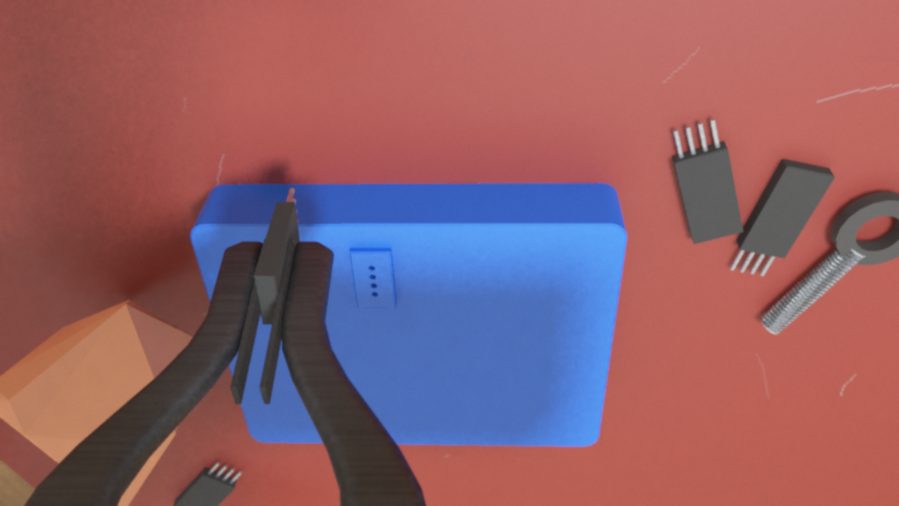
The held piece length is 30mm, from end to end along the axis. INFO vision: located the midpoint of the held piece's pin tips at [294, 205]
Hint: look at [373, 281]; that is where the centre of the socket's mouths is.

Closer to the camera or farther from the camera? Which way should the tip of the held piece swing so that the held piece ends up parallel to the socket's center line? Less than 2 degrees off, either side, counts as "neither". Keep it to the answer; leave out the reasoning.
Closer
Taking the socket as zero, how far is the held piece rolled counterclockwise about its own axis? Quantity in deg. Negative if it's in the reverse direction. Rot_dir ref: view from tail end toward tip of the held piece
-2
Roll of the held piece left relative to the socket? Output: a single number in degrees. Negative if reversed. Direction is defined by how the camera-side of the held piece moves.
-2
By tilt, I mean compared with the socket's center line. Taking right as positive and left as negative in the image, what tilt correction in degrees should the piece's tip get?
2°
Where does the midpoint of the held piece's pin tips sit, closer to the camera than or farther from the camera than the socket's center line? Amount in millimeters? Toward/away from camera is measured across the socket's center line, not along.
Closer, 15.5 mm
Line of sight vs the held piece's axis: 35 degrees
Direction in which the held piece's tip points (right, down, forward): [-0.01, -0.60, 0.80]
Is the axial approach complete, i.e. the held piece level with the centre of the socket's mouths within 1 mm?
Yes
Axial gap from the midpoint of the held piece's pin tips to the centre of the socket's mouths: 0.3 mm
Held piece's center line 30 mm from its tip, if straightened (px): [261, 305]
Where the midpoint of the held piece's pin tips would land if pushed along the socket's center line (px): [294, 205]
